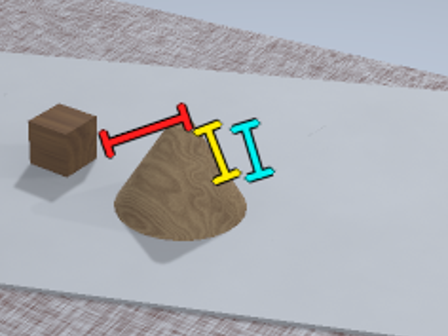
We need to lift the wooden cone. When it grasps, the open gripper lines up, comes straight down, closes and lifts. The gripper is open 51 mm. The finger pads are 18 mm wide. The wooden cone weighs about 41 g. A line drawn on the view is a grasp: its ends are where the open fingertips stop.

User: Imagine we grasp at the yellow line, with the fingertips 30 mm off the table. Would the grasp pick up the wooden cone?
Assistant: No.
